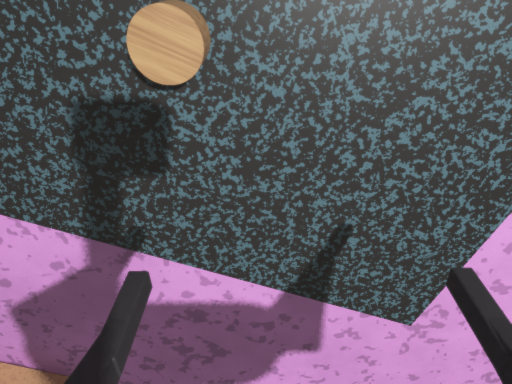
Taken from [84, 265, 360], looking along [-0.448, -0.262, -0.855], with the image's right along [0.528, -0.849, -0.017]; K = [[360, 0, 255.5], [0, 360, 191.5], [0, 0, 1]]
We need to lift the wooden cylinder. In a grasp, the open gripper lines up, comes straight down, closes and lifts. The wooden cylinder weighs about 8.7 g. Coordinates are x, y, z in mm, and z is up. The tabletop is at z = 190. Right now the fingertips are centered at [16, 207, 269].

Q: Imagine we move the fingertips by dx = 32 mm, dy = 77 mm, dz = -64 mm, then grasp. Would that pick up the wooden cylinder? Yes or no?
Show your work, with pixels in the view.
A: Open fingertips: [49, 39] and [300, 32]
Their height above the table: 15 mm
Way in: clear.
The fingers overlap it by 5 mm from their tips.
Width at the pads: 29 mm
Once gripped, the pads press on it head-on.
Weight: about 8.7 g
Center of mass: [171, 42], 3 mm horizontally from the middle of where it's gripped
The pads can hold that.
Answer: Yes
